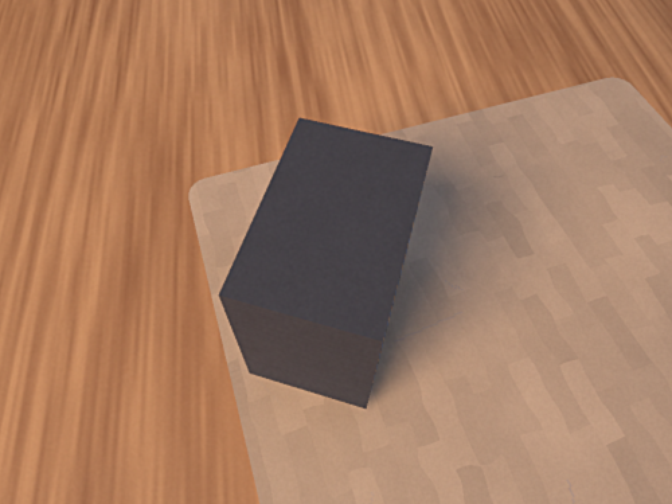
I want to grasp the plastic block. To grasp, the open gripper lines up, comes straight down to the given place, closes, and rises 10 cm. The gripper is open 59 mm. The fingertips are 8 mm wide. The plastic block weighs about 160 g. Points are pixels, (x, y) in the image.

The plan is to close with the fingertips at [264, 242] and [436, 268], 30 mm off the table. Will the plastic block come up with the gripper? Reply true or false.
true
